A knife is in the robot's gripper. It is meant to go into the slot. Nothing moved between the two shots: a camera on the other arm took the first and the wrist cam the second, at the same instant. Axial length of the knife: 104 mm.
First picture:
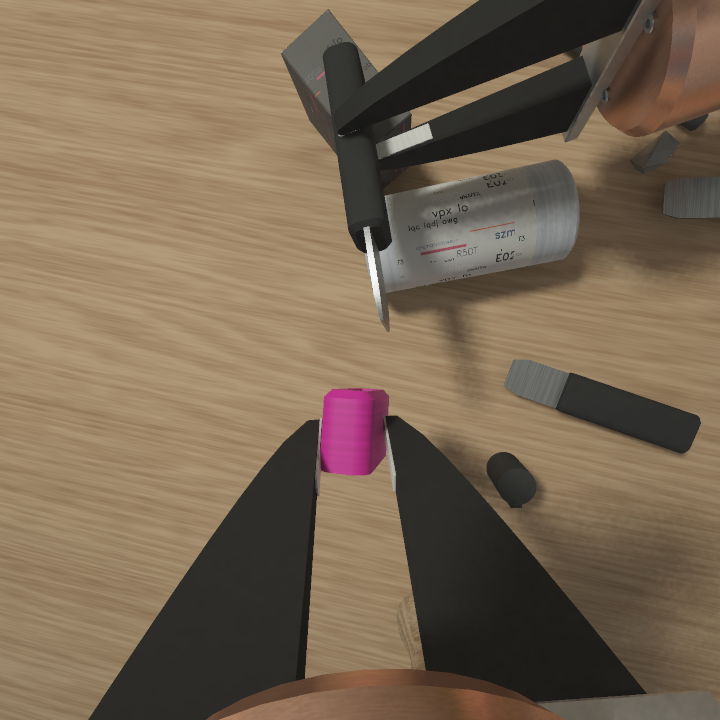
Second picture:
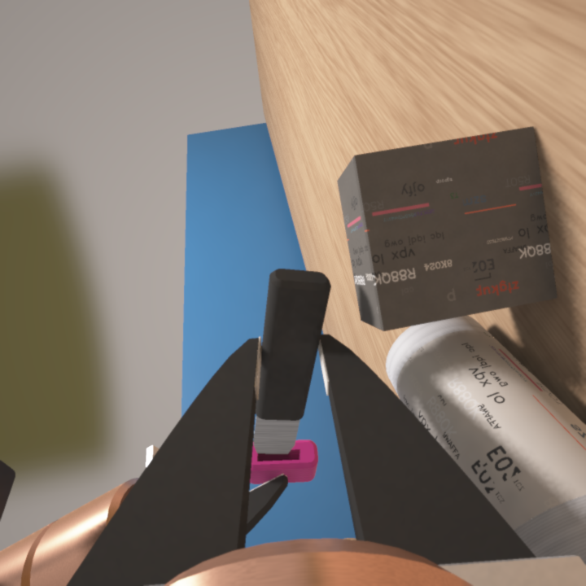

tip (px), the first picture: [385, 326]
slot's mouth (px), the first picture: [363, 389]
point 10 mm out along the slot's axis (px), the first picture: [364, 360]
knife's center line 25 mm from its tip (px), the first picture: [374, 257]
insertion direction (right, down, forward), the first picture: [-0.06, 1.00, -0.04]
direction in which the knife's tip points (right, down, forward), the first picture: [0.14, 0.97, -0.19]
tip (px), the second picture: [272, 452]
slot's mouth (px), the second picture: [279, 455]
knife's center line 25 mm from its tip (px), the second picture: [277, 420]
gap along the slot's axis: 22 mm
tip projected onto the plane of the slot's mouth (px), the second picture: [272, 468]
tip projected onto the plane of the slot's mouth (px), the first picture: [381, 391]
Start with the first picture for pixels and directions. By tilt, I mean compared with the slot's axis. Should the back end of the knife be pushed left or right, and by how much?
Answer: Right, 11.7°
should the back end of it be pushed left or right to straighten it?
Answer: right
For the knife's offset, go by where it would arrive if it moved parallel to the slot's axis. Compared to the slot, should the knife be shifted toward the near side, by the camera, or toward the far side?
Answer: Toward the far side, 5 mm.
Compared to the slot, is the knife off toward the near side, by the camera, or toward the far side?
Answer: Toward the near side, 5 mm.
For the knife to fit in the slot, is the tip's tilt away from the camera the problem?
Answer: No
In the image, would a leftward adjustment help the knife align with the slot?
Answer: Yes
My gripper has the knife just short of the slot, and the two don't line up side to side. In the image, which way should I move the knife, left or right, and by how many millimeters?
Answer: Left, 6 mm
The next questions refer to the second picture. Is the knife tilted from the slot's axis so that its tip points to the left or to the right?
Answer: left
